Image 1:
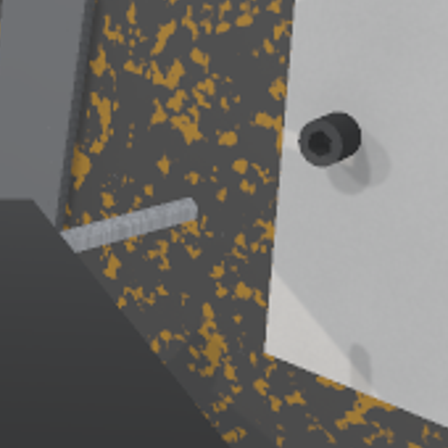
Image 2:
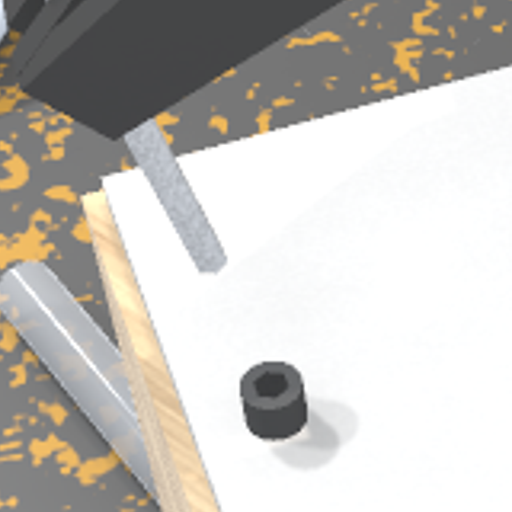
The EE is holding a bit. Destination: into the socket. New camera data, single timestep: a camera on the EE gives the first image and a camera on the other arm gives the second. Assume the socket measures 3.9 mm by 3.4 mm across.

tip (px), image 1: [190, 208]
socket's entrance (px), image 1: [319, 143]
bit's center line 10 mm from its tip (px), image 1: [126, 226]
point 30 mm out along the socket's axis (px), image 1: [180, 203]
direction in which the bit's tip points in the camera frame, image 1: [0.88, -0.24, 0.41]
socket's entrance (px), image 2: [271, 384]
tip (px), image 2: [212, 263]
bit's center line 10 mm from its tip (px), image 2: [173, 191]
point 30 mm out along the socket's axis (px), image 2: [232, 163]
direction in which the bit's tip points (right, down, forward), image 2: [0.27, 0.46, 0.85]
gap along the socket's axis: 22.5 mm
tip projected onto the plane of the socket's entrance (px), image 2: [243, 422]
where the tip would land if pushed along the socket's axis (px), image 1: [291, 164]

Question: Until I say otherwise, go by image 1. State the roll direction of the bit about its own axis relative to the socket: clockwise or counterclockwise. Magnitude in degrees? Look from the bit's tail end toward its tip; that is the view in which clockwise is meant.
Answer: 5.2 degrees clockwise

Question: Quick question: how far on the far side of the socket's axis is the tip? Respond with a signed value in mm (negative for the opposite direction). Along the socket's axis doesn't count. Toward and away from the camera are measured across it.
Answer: 5.5

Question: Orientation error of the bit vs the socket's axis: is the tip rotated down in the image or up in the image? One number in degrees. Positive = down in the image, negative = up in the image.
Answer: 6.9

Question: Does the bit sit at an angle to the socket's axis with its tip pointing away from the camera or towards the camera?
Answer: towards

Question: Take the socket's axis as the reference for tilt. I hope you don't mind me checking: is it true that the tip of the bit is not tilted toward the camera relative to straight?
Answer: No

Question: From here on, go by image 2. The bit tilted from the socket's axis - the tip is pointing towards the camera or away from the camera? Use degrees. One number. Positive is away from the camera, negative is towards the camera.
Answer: 2.1

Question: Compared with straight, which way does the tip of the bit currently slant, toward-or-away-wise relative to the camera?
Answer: Away from the camera
